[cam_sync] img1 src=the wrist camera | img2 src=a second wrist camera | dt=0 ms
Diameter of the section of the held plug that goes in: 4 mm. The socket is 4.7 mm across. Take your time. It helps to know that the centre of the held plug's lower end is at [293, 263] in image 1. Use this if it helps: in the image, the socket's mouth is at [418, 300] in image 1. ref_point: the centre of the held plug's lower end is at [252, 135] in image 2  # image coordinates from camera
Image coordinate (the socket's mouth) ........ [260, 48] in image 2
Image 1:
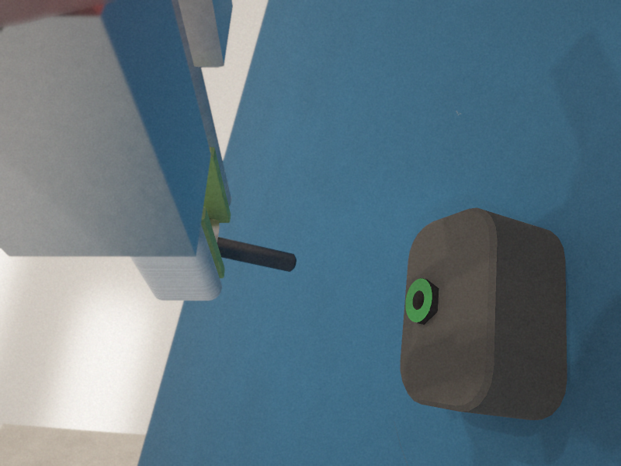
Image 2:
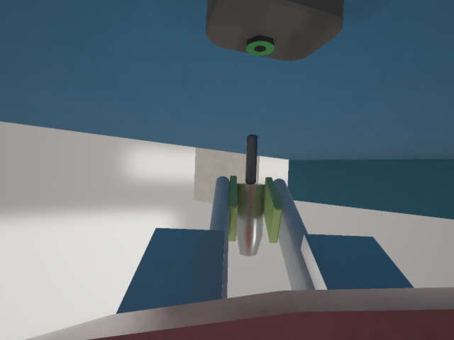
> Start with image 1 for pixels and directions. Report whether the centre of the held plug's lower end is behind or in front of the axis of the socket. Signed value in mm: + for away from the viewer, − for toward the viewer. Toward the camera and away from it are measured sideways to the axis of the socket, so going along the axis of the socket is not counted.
-0.3
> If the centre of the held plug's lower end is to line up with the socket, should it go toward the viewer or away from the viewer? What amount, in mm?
away, 0.3 mm
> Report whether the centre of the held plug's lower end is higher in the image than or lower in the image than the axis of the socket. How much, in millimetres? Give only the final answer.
higher, 2.1 mm
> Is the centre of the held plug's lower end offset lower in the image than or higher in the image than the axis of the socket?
higher
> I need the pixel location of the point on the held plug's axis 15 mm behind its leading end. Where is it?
[226, 248]
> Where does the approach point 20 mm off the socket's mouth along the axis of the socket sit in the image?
[344, 284]
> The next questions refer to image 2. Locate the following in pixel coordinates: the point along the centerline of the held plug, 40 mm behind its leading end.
[248, 243]
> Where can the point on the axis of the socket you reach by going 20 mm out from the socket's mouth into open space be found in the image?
[257, 101]
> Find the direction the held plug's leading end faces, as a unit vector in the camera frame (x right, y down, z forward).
[0.04, -1.00, 0.00]
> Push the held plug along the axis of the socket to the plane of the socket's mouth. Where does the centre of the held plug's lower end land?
[256, 46]
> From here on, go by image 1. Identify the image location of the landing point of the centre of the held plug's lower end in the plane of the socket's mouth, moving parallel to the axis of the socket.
[420, 291]
